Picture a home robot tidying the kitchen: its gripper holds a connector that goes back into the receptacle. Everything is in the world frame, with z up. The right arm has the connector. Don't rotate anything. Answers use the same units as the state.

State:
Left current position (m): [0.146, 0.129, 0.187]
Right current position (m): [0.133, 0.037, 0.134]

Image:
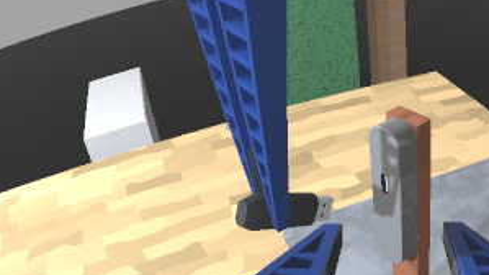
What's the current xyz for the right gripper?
[0.133, 0.037, 0.134]
